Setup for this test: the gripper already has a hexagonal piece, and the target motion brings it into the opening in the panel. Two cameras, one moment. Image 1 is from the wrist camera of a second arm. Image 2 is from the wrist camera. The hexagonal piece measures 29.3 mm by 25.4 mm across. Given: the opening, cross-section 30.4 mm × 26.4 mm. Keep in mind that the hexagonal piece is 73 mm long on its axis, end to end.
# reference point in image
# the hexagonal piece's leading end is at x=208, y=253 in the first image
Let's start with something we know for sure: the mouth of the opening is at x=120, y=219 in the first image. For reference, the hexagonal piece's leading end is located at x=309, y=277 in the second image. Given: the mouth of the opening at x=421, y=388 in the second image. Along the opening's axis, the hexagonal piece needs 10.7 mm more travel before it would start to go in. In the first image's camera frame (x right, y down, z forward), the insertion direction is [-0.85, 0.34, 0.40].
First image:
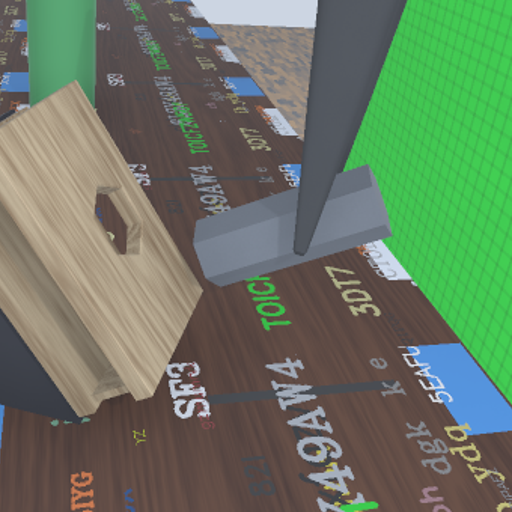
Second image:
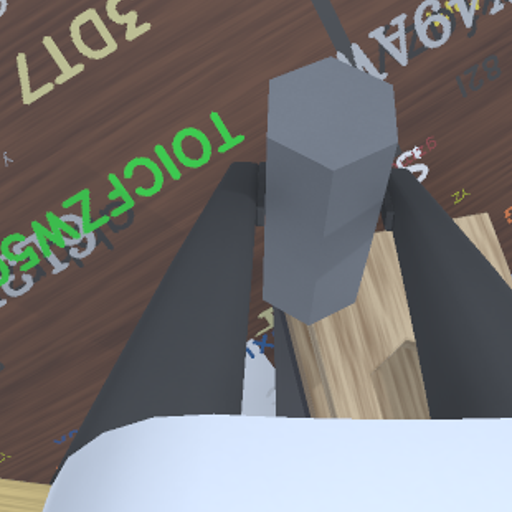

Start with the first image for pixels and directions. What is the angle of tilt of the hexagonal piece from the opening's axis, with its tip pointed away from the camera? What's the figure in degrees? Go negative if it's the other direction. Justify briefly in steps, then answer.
If it were straight, the hexagonal piece would be seen about 64° from end-on
It's seen about 70° from end-on
Its tail end leans 70 - 64 = 6° further from the camera, so its tip points nearer to the camera
Answer: -6

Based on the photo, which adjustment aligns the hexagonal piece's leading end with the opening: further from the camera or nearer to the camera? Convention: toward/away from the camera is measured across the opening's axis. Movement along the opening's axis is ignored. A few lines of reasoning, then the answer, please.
The first image: tip at x=208, y=253, opening at x=120, y=219
The second image: tip at x=309, y=277, opening at x=421, y=388
Let g be the gap along the axis, d the offset away from the first image's camera, and s the offset downward in the first image
s ≈ 25.1 mm
In the first image it looks 27.5 mm out along the axis: 0.85 g + 0.53 d - 0.03 s = 27.5
In the second image it looks -3.9 mm out along the axis: 0.39 g - 0.66 d + 0.64 s = -3.9
Solving: g = 10.5 mm, d = 36.5 mm
Answer: Nearer

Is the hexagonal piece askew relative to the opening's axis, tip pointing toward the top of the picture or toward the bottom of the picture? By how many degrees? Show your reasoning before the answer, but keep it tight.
Tip at x=208, y=253
50 mm back along its center line: x=323, y=218
If it were straight, that would be at x=318, y=212
The difference has a component of 7.5 px toward the bottom of the picture
At about 2.58 px/mm, that's 7.5 / 2.58 = 2.9 mm
Its tail end leans asin(2.9 / 50) = 3° that way, so its tip points toward the top of the picture
Answer: Up, 3°

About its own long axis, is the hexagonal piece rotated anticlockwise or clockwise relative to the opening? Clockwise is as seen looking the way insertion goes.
Clockwise

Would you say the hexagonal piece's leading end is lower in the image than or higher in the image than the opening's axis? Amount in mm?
Lower, 25.1 mm
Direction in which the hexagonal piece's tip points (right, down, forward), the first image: [-0.91, 0.30, 0.30]
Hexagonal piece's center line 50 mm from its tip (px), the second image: x=323, y=175
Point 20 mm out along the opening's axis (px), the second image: x=444, y=368
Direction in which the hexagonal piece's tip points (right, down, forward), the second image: [0.01, 0.58, 0.82]
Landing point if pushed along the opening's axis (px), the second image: x=303, y=291
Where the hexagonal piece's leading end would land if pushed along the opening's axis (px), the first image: x=186, y=261

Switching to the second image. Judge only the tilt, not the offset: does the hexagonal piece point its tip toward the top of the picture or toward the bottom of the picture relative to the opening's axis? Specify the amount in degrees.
Down, 4°

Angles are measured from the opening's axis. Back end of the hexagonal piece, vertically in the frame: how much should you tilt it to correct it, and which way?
4°, down
